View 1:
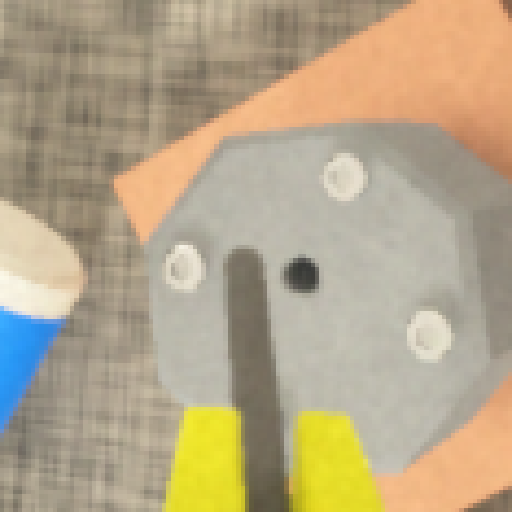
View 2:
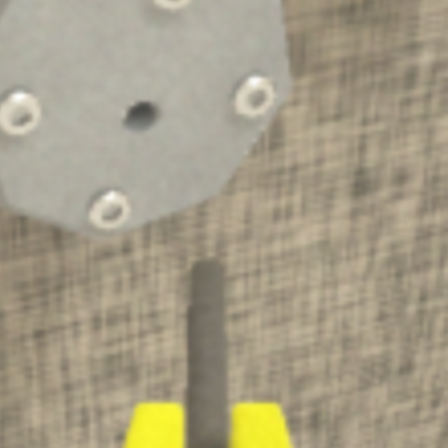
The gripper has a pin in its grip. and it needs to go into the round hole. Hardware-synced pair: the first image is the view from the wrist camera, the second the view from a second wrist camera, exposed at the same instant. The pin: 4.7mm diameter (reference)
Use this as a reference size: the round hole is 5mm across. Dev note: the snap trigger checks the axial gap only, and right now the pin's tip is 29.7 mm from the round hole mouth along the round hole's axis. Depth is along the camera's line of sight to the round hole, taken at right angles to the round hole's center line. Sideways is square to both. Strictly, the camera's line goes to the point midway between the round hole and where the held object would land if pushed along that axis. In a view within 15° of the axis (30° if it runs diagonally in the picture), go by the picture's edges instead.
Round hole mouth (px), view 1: x=301, y=275
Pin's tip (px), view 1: x=243, y=264
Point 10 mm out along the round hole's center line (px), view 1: x=277, y=281
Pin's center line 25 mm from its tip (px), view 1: x=251, y=358
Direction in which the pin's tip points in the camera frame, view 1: [0.04, -0.23, 0.97]
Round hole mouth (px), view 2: x=142, y=119
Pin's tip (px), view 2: x=207, y=273
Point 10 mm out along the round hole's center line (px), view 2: x=167, y=160
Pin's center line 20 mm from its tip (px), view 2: x=207, y=341
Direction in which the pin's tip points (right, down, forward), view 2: [0.00, -0.54, 0.84]
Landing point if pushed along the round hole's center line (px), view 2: x=128, y=144
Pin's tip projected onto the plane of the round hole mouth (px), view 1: x=318, y=249

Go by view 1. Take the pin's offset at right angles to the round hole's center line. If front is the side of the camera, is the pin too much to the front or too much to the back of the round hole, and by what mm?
Too much to the front, 3 mm.

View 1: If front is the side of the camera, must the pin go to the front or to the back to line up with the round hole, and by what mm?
To the back, 3 mm.

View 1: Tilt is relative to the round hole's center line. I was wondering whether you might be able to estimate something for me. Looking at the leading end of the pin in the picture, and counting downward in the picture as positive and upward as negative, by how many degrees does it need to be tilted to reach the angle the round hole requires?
+23°

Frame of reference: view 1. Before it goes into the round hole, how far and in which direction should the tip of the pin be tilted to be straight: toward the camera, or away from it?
16° toward the camera

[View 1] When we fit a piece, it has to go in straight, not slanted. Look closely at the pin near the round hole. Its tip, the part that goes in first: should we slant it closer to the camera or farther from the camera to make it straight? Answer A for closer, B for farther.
A

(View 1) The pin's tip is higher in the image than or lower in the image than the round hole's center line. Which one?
Higher

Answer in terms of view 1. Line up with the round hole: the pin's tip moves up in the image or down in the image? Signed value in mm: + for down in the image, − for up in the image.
3

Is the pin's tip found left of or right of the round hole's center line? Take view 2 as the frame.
Left

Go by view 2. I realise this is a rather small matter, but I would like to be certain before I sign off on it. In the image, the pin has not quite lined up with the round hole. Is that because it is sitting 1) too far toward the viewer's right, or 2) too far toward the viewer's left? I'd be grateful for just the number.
2

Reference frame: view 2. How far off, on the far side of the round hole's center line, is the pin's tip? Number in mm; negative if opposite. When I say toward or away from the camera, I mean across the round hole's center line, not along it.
2

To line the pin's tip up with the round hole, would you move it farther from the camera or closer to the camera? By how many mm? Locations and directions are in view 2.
2 mm closer
